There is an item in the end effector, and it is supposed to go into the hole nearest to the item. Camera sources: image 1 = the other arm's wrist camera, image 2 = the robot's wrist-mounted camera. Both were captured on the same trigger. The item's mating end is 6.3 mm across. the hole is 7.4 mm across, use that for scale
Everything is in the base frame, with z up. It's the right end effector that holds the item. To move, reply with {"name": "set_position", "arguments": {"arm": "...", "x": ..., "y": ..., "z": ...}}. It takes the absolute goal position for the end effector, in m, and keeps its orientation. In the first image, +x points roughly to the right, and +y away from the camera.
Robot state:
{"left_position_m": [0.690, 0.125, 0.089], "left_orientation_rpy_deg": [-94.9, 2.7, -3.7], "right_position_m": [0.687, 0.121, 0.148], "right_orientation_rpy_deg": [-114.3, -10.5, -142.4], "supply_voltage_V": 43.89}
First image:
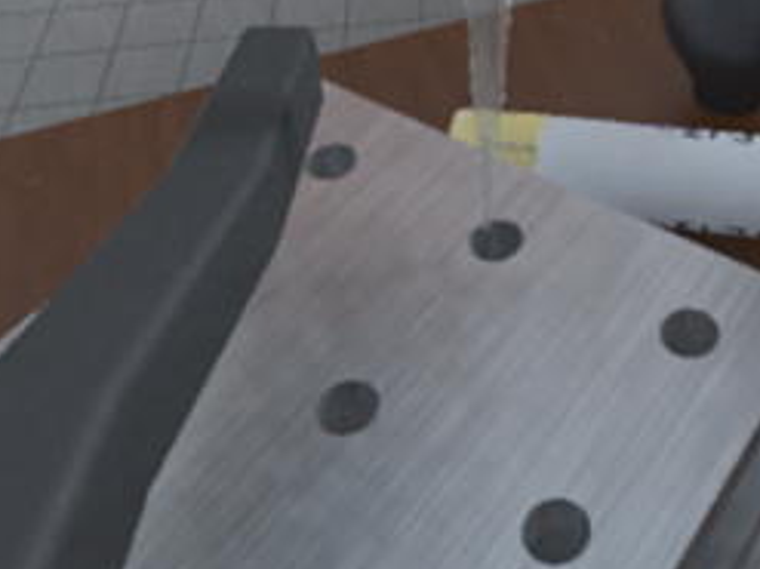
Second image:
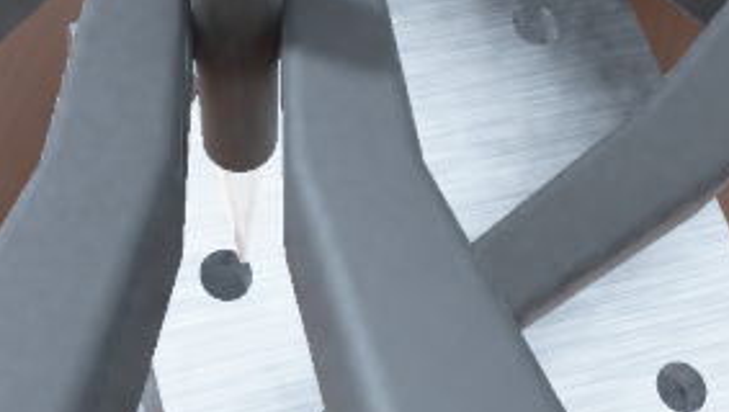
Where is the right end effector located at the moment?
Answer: [0.687, 0.121, 0.148]
